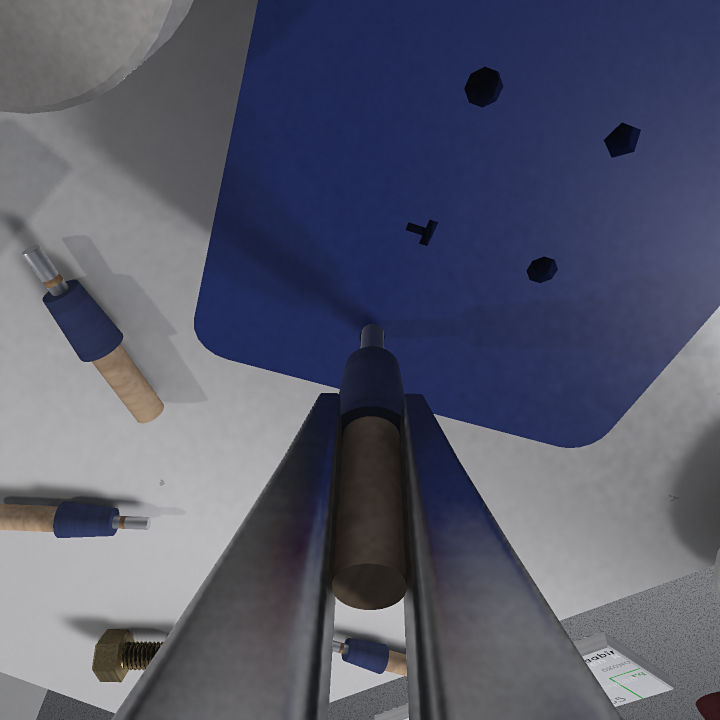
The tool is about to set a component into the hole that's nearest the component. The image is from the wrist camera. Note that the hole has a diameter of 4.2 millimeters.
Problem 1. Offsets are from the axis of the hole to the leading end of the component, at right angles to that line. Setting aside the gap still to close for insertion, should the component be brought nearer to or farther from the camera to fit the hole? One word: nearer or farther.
farther

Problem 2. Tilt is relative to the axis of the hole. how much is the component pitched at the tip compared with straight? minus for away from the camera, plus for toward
-5°

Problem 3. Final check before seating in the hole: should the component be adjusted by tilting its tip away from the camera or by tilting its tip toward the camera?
It should be adjusted by tilting its tip 5° toward the camera.
